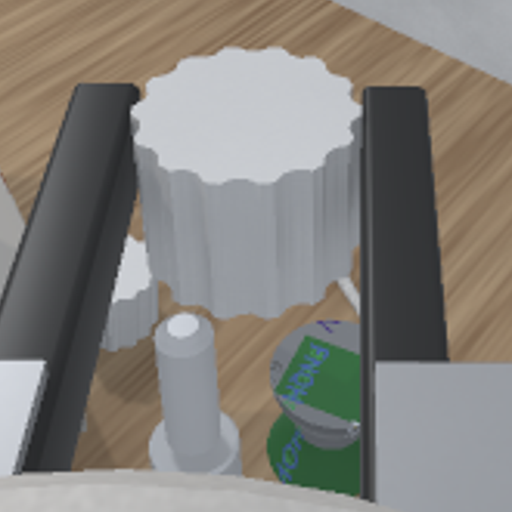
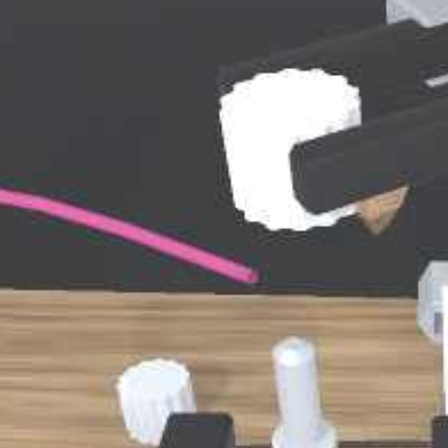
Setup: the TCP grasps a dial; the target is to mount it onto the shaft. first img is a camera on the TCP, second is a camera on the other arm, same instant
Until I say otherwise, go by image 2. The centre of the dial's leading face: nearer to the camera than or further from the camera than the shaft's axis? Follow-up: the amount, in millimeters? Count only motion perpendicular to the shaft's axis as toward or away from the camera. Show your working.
Image 2: leading end at (301, 193), shaft at (292, 344)
Image 1: leading end at (252, 240), shaft at (183, 325)
Let g be the gap along the axis, d the offset away from image 2's camera, and s the offset to the right in image 2
s ≈ 4.8 mm
In image 2 it looks 27.9 mm out along the axis: 0.77 g + 0.64 d - 0.01 s = 27.9
In image 1 it looks 8.5 mm out along the axis: 0.67 g - 0.39 d - 0.63 s = 8.5
Solving: g = 25.1 mm, d = 13.5 mm
Final answer: 13.5 mm further
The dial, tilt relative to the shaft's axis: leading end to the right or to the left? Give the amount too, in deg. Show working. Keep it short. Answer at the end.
Leading end at (301, 193)
10 mm back along its center line: (295, 146)
If it were straight, that would be at (296, 146)
The difference has a component of 0.7 px to the left
At about 5.54 px/mm, that's 0.7 / 5.54 = 0.1 mm
Its rear end leans asin(0.1 / 10) = 1° that way, so its leading end points to the right
Final answer: 1° right
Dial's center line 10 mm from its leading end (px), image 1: (249, 175)
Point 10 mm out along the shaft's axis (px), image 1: (177, 272)
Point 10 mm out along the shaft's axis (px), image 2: (287, 303)
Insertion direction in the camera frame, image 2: [0.01, 0.76, 0.65]
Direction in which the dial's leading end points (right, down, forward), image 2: [0.02, 0.76, 0.65]
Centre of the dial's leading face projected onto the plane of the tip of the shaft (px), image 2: (312, 298)
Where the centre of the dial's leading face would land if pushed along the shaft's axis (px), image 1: (259, 381)
